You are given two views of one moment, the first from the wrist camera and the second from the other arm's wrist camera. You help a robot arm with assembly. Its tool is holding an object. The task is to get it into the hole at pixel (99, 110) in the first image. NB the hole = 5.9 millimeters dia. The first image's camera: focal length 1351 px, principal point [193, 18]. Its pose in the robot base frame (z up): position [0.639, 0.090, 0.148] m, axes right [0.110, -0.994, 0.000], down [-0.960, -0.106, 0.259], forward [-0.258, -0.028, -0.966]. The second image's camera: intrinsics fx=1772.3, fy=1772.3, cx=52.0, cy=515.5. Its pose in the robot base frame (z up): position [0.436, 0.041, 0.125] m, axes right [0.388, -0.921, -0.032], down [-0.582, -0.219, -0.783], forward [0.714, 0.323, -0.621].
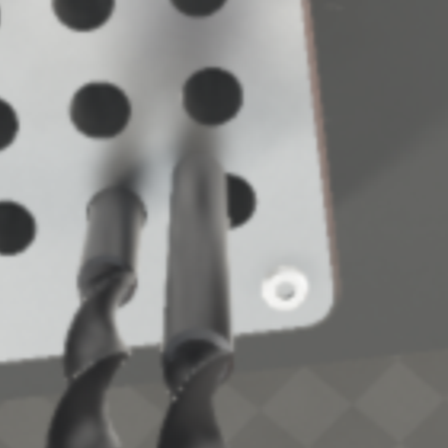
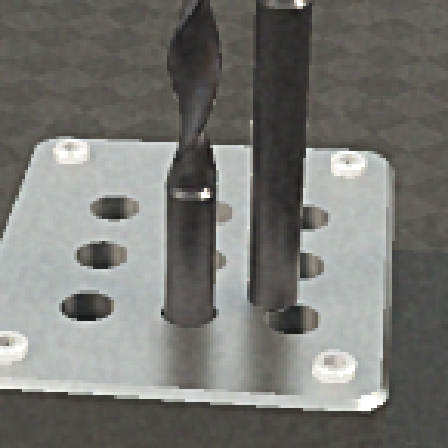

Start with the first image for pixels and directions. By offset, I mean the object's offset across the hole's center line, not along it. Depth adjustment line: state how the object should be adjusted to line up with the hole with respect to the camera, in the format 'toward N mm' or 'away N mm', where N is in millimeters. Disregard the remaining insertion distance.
toward 5.7 mm
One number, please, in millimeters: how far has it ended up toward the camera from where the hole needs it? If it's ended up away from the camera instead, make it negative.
-5.7 mm
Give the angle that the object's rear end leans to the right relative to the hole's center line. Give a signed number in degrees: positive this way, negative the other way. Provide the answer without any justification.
0
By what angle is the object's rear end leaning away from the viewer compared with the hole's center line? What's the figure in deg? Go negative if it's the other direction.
2
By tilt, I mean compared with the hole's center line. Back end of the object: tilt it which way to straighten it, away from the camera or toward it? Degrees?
Toward the camera, 2°
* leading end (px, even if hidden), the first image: [198, 176]
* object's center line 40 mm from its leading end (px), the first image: [197, 413]
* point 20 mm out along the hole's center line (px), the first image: [83, 191]
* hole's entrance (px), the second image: [199, 260]
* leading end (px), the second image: [272, 300]
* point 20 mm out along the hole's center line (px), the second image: [203, 89]
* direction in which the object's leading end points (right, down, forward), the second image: [0.05, 0.77, 0.64]
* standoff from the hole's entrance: 0.2 mm
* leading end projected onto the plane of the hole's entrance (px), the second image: [272, 302]
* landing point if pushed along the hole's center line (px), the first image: [198, 175]
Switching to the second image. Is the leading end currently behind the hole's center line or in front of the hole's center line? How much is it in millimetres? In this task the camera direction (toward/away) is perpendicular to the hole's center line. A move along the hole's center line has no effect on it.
in front, 8.3 mm
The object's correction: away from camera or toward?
Away from the camera.
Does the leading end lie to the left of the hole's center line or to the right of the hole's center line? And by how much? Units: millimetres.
right, 7.9 mm
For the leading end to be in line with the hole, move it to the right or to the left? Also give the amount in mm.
left, 7.9 mm
